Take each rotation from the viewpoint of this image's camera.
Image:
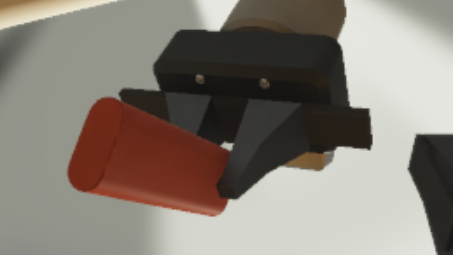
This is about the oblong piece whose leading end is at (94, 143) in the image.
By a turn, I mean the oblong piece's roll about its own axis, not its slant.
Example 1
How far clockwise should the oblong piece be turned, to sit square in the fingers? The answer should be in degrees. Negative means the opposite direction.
-12
